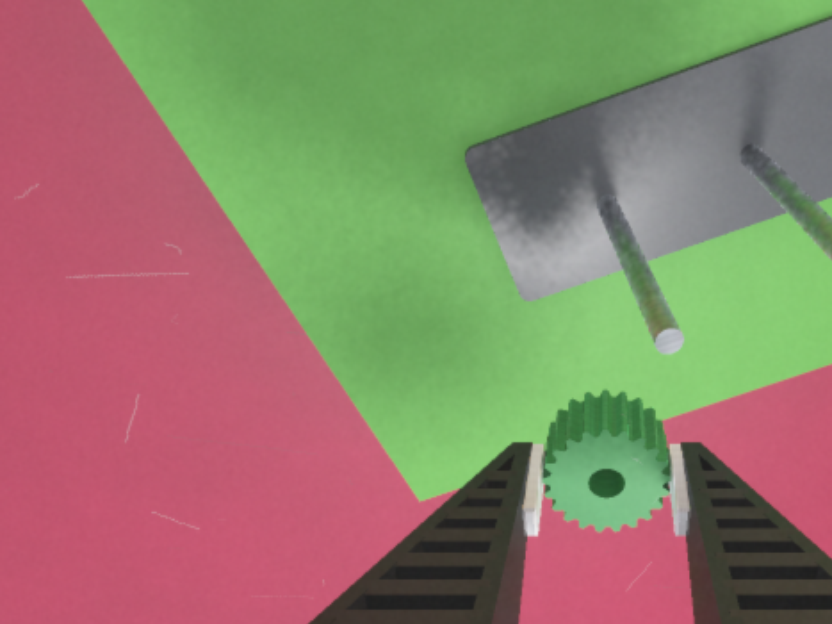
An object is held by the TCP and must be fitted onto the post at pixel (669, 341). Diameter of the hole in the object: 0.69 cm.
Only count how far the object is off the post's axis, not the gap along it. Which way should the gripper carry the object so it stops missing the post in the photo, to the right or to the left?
It should carry it to the right.
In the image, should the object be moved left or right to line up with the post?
Right
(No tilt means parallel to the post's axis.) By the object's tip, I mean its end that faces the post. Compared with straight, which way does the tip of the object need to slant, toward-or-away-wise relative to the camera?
Toward the camera
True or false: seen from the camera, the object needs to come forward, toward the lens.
True
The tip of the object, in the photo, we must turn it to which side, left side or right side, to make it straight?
left
